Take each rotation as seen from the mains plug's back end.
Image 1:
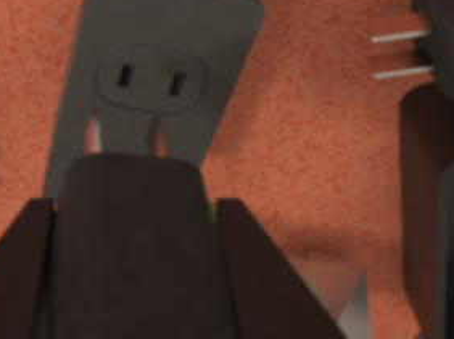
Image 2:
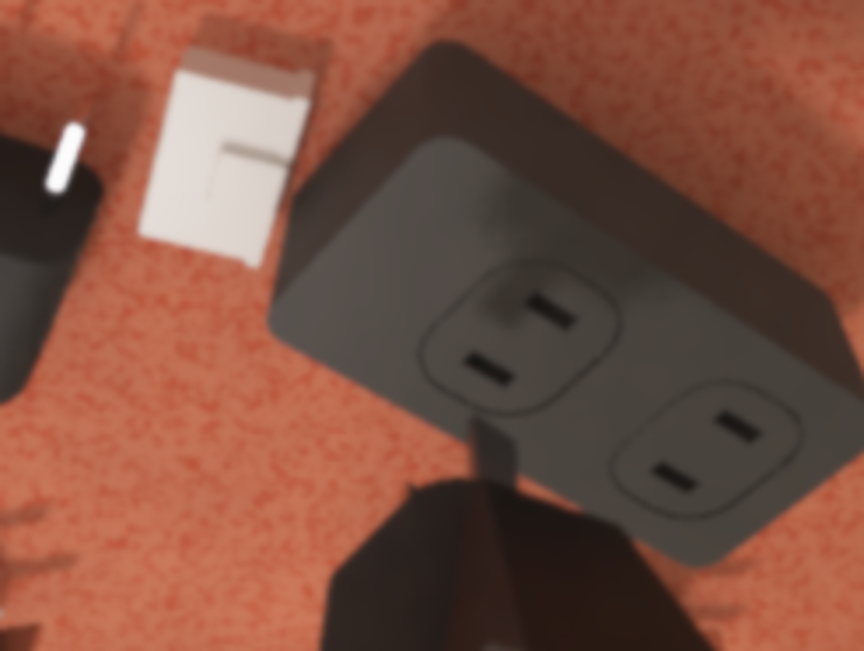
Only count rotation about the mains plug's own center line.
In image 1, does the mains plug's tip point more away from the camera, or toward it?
away
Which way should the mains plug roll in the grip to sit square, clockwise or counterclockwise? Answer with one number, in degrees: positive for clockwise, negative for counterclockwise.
-13
